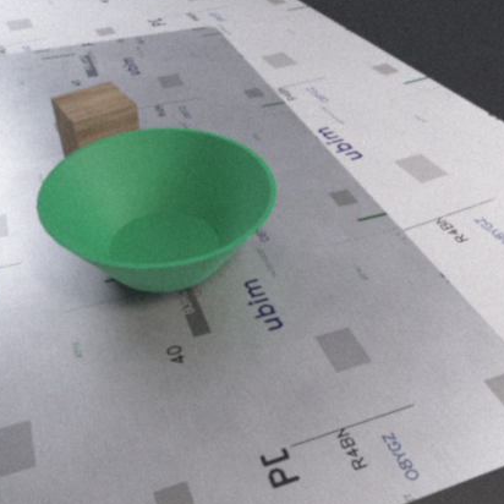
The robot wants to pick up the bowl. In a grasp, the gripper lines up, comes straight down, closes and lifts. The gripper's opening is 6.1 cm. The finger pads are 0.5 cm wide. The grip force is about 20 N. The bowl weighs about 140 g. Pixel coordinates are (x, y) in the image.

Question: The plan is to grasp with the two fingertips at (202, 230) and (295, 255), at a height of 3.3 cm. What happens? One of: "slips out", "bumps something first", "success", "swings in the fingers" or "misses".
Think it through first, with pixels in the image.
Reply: Way in: clear.
The fingers overlap it by 1.9 cm from their tips.
Width at the pads: 1.5 cm
Once gripped, the pads press on it about 20° from head-on.
Weight: about 140 g
Center of mass: (161, 224), 6.6 cm horizontally from the middle of where it's gripped
That's more twist than the pads can resist.
Answer: swings in the fingers
